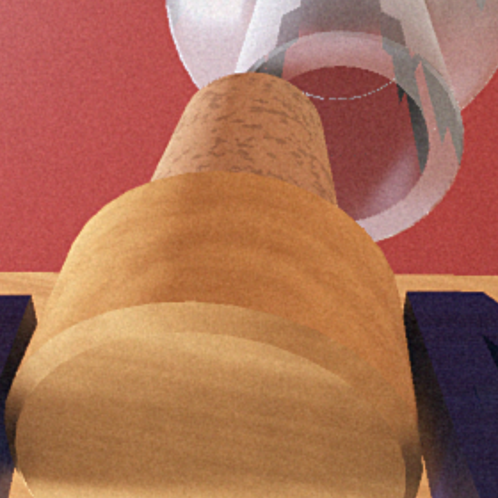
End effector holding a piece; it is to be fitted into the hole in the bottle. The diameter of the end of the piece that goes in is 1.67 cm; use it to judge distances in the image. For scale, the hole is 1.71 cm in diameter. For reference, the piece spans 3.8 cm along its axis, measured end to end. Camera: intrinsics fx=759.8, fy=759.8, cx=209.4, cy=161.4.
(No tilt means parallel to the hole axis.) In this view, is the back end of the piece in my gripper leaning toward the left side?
No
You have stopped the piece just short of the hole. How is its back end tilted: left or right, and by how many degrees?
Right, 2°
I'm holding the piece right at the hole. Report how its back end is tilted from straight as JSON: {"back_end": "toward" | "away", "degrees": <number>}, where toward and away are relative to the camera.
{"back_end": "away", "degrees": 2}
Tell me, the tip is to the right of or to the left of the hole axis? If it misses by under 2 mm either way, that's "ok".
Left
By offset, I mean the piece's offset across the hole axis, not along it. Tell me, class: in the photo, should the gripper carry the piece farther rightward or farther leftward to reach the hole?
It should carry it farther rightward.
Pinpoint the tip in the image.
(250, 137)
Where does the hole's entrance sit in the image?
(338, 148)
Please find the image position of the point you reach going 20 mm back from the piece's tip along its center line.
(233, 268)
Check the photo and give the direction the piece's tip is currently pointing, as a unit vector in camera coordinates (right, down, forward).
[0.11, -0.52, 0.85]
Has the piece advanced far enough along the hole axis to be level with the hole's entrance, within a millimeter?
Yes
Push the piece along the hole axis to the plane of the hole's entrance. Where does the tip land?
(251, 135)
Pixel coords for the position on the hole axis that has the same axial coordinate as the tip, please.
(338, 150)
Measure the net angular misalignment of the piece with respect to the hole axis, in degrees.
3
